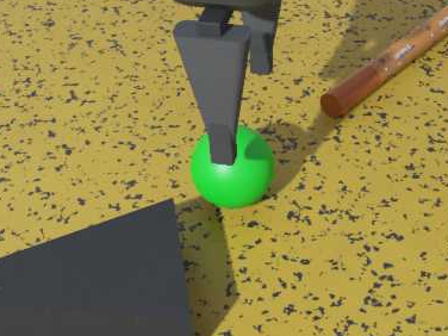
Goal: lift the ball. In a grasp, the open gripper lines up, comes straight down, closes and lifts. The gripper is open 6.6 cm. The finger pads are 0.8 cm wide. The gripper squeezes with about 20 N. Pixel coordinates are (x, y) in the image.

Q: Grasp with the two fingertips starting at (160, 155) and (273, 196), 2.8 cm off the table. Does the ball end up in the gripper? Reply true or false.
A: false
